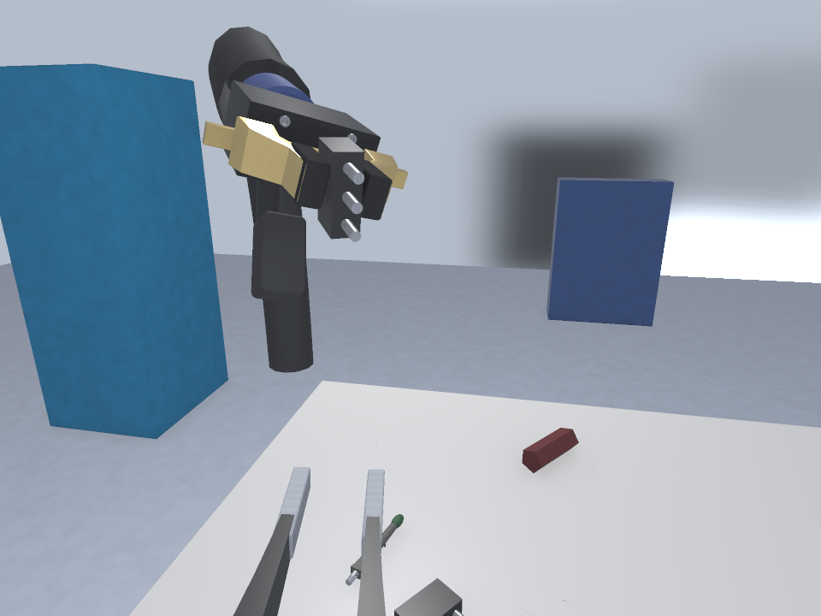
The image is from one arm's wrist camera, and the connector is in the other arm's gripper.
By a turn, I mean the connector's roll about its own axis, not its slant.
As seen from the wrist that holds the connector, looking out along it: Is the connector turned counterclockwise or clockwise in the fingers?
clockwise
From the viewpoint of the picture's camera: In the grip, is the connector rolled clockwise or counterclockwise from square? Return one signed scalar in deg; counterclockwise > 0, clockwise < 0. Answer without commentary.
14.1
